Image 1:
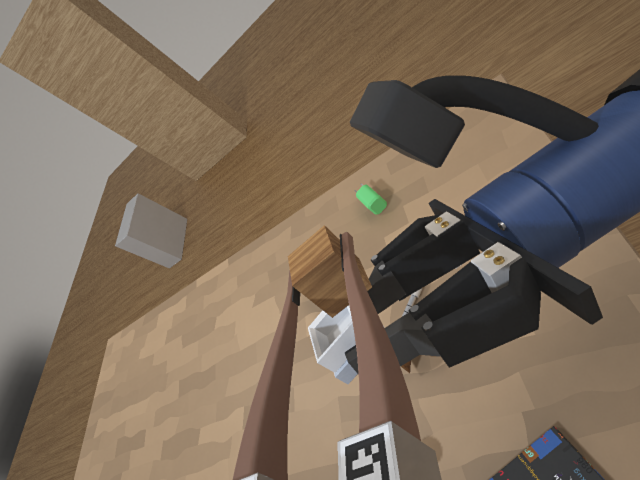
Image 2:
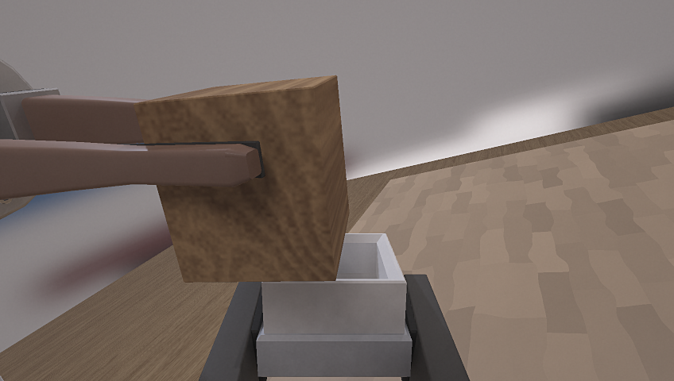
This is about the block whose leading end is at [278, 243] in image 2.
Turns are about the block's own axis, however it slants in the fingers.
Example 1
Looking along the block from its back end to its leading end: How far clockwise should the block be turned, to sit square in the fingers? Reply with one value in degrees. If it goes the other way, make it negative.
12
